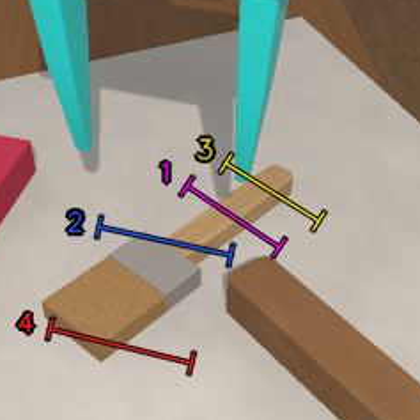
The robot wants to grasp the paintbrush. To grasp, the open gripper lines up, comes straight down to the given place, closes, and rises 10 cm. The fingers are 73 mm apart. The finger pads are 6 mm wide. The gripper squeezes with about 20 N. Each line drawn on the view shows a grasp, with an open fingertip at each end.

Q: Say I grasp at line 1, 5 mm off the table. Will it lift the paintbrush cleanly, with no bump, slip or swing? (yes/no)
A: yes
